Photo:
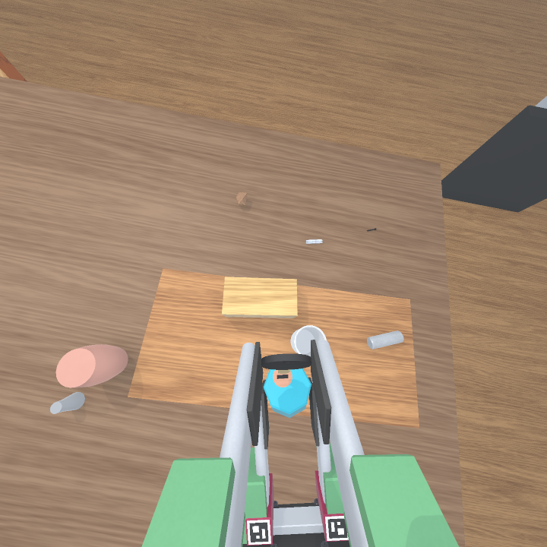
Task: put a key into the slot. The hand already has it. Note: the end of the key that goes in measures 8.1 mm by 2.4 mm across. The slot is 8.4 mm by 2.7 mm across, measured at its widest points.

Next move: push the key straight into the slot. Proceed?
No. Tilt the key's back end 4 degrees left and 6 degrees toward the top of the picture, pivoting on its leading end. Move the key 1.3 mm left. Then push it straight in.

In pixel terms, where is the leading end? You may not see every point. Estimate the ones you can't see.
(283, 371)

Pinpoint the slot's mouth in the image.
(282, 376)

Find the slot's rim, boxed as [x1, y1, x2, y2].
[276, 374, 288, 379]

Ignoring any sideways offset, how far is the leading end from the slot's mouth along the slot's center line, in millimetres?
Hard to tell when looking along the axis: about 1 to 19 mm. A side view would settle it.
